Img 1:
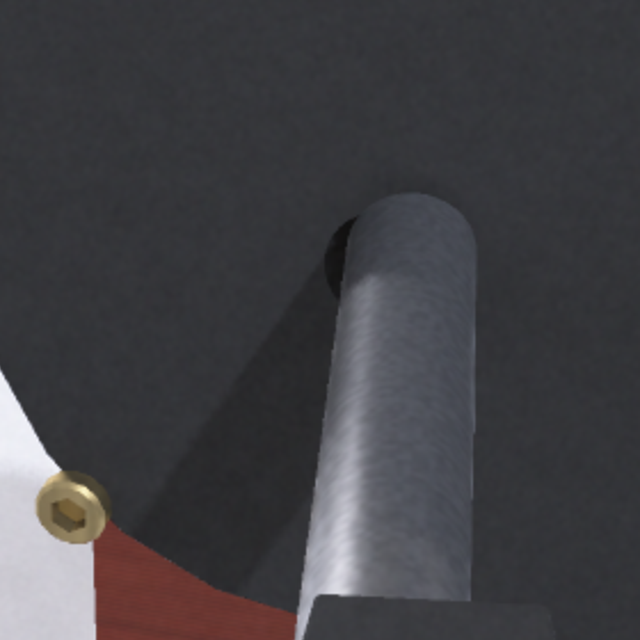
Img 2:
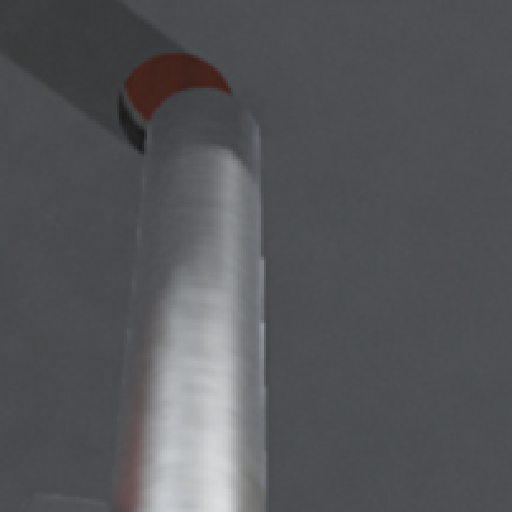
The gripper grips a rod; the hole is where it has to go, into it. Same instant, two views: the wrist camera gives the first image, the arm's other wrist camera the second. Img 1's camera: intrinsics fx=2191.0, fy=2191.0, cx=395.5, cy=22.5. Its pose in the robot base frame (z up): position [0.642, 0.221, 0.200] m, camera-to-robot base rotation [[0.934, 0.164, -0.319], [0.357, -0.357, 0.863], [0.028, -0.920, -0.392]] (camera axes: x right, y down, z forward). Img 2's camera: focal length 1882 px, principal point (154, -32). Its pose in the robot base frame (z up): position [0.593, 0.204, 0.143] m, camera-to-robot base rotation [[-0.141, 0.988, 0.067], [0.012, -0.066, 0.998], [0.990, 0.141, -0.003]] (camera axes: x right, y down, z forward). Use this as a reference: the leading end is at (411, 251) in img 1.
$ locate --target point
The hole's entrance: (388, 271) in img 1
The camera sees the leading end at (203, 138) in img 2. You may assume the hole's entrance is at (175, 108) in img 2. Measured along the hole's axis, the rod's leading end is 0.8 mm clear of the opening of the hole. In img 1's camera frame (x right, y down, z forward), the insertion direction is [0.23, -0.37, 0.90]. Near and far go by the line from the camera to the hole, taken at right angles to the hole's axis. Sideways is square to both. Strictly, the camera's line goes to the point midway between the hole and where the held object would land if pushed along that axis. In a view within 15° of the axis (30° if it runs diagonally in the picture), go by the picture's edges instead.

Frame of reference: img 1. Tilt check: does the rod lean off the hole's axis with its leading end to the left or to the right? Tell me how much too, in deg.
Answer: Left, 10.0 degrees
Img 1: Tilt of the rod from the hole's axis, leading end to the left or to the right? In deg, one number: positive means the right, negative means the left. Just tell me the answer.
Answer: -10.0
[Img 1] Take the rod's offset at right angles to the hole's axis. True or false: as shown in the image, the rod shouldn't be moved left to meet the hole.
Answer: False
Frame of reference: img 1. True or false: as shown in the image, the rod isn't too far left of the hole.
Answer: True
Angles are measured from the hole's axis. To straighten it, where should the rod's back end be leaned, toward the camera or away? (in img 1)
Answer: It should be leaned away from the camera.
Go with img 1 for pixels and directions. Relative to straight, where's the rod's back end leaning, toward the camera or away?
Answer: It's leaning toward the camera.
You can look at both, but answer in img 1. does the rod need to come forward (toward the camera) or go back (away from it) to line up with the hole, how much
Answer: back, 2.1 mm
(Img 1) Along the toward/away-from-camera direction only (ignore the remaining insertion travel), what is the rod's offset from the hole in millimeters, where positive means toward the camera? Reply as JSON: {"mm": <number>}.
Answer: {"mm": 2.1}
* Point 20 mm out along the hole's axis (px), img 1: (277, 496)
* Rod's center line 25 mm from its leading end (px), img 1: (389, 552)
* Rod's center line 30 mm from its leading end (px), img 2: (189, 459)
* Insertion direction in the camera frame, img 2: [0.03, -0.19, 0.98]
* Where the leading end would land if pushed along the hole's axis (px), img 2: (203, 134)
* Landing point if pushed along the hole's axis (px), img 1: (415, 244)
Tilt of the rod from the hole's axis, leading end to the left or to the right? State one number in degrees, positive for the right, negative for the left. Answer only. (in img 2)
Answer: 0.3
